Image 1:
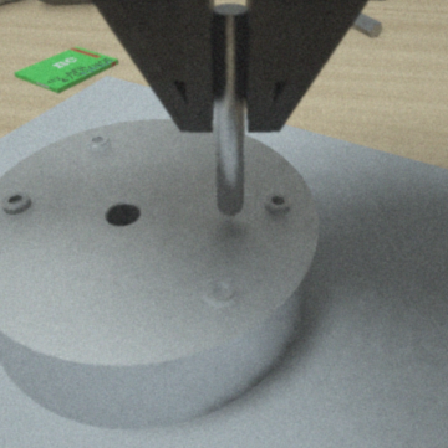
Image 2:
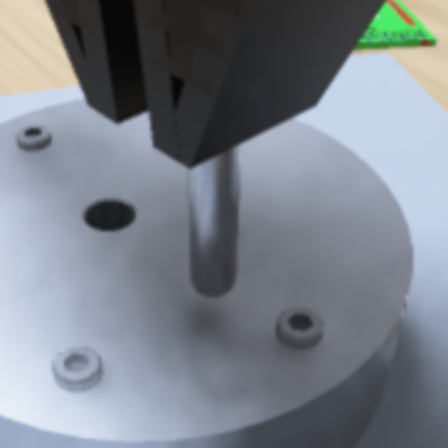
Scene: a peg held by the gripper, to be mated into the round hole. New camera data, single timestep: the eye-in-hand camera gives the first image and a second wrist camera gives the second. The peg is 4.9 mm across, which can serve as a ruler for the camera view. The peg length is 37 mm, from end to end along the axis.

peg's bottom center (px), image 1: (230,212)
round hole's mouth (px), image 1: (123,213)
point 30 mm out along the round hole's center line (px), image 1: (101,63)
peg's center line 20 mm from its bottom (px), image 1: (230,117)
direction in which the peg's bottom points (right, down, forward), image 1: [0.00, 0.82, 0.57]
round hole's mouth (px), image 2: (109,214)
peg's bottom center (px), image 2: (213,291)
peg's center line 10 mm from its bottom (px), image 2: (213,216)
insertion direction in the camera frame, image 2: [-0.01, 0.81, 0.58]
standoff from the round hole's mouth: 1.9 mm
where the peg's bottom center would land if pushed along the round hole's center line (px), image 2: (212,304)
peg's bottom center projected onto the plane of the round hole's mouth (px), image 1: (230,219)
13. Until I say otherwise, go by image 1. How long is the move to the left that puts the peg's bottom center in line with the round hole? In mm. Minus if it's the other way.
19.4
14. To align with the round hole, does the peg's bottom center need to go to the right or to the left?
left
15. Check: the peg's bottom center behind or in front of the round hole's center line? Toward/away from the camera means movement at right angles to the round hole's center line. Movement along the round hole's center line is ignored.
in front
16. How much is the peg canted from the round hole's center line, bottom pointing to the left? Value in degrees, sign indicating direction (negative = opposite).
-1
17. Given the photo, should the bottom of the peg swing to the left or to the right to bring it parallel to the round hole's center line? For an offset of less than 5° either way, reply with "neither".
neither
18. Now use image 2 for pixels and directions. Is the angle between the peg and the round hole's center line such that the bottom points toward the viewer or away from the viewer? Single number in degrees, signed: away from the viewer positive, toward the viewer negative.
-1
